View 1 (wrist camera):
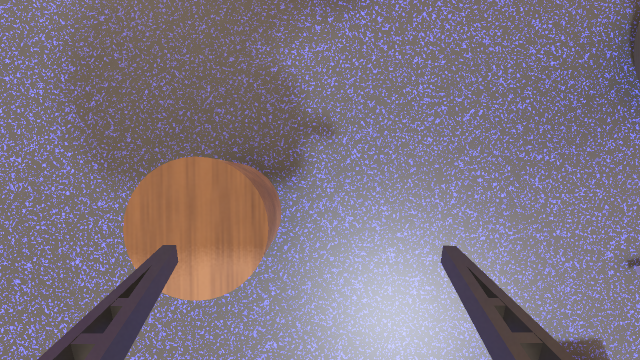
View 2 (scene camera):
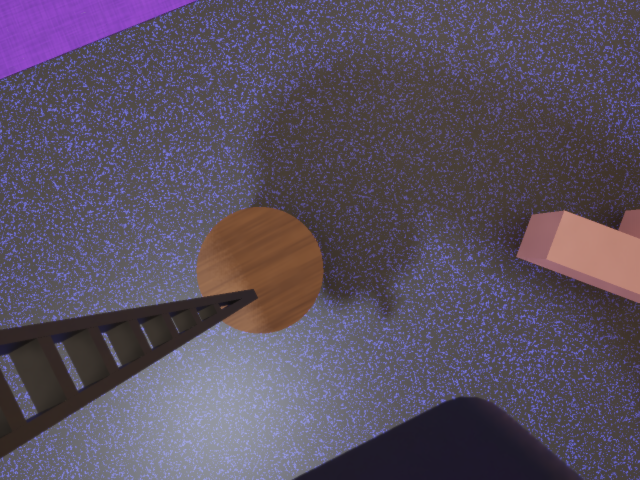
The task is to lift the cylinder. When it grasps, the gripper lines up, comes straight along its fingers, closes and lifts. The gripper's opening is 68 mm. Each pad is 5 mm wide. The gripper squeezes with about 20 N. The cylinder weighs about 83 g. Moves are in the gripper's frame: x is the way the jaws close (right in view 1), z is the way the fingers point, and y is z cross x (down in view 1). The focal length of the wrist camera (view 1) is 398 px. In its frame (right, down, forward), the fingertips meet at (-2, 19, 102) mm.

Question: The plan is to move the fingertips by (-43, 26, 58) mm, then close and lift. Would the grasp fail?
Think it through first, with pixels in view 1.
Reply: Open fingertips: (123, 234) and (288, 235)
Their height above the table: 45 mm
Way in: clear.
The fingers overlap it by 21 mm from their tips.
Width at the pads: 51 mm
Once gripped, the pads press on it about 5° from head-on.
Weight: about 83 g
Center of mass: (216, 219)
The pads can hold that.
Answer: No.
